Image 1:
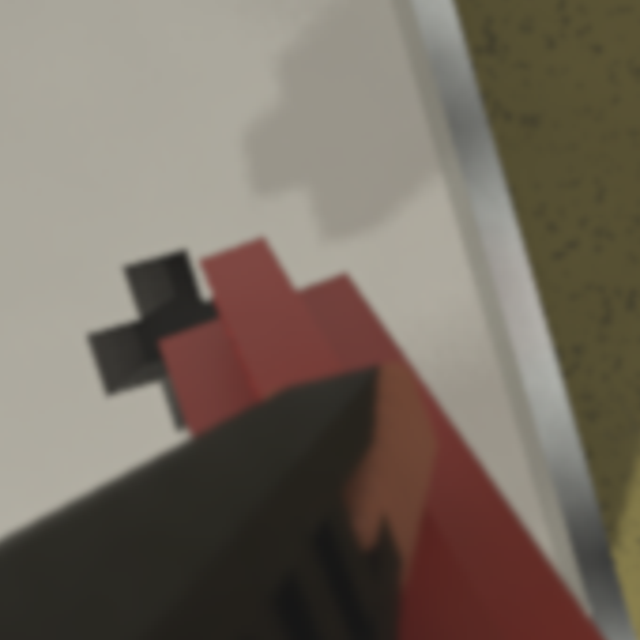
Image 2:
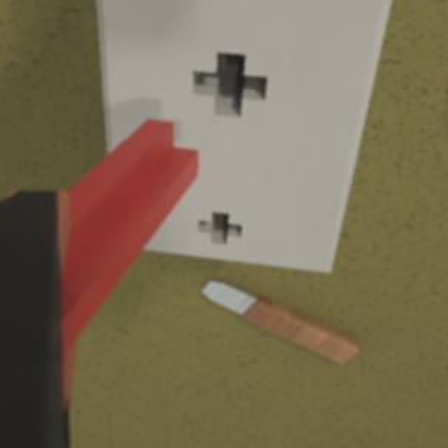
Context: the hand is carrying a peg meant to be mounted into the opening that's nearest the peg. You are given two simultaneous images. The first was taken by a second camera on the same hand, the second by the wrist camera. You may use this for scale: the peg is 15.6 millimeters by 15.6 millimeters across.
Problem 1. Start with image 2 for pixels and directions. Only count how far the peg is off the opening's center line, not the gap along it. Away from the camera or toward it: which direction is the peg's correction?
Toward the camera.
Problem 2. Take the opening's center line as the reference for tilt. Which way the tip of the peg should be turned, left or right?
It should be turned to the left.
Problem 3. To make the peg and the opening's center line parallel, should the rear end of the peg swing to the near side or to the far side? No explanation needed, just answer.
Far side
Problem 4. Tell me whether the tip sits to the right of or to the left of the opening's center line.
Left
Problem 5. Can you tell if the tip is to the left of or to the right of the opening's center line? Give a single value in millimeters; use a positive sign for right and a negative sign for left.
-10.3
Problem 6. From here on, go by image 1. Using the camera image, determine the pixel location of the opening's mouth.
[181, 341]
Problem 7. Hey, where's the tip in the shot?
[263, 332]
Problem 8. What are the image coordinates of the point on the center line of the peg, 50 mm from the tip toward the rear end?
[401, 604]
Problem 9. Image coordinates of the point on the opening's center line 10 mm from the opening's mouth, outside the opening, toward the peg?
[166, 353]
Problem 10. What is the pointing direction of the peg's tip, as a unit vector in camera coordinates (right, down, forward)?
[-0.34, -0.34, 0.87]
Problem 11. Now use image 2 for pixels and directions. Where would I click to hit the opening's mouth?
[229, 86]
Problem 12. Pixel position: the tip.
[162, 156]
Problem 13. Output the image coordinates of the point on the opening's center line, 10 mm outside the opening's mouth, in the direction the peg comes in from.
[224, 111]
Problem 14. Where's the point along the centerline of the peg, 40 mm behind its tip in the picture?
[76, 250]
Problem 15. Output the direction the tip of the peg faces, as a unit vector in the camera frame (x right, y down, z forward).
[0.35, -0.42, 0.84]
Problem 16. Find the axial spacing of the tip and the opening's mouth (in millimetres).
26.3 mm
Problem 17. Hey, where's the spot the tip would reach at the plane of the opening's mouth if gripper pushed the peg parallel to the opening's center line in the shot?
[182, 84]
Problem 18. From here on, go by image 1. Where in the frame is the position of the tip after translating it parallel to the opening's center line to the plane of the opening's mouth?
[288, 303]
